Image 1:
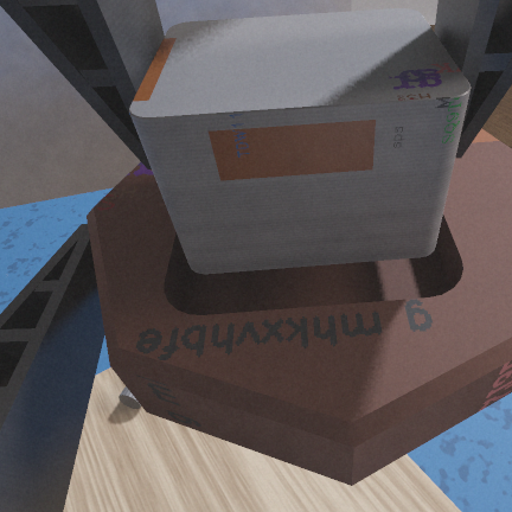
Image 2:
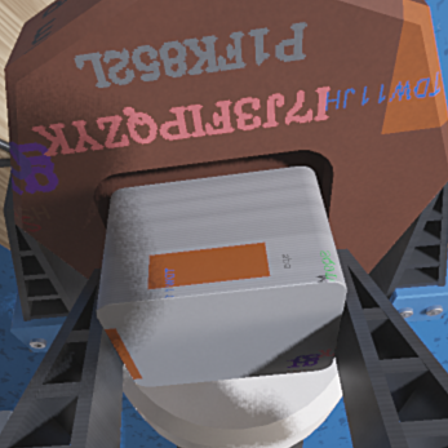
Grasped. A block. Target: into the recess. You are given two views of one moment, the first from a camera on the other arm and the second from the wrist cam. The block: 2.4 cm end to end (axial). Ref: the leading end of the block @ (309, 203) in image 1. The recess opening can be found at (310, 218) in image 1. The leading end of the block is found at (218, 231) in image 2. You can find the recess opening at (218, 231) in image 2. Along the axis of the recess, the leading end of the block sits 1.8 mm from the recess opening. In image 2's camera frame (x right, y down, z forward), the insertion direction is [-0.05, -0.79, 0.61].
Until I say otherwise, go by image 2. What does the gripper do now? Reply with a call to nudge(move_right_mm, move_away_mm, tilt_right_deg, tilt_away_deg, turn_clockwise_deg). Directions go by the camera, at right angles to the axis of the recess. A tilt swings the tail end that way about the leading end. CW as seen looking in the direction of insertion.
nudge(0.1, 1.8, 0, 0, 0)
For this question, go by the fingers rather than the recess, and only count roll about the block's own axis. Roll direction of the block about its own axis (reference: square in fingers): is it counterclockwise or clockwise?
Counterclockwise
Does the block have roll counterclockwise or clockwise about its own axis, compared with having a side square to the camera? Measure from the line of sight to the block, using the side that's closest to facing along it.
Counterclockwise
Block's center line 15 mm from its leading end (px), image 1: (302, 119)
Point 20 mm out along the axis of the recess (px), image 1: (301, 104)
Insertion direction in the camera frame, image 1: [0.04, 0.71, 0.71]
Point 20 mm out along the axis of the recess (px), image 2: (225, 317)
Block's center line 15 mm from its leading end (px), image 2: (223, 295)
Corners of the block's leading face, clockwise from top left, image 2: (106, 189), (316, 163), (308, 265), (143, 283)
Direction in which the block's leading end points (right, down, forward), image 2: [-0.04, -0.79, 0.61]
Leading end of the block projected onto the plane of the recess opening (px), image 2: (217, 225)
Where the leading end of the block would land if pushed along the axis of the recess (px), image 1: (309, 211)
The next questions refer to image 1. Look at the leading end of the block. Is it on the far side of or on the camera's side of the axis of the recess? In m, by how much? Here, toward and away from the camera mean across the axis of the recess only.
0.002 m to the far side
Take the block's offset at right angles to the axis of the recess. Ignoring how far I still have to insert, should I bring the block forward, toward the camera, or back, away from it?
I should bring it forward.
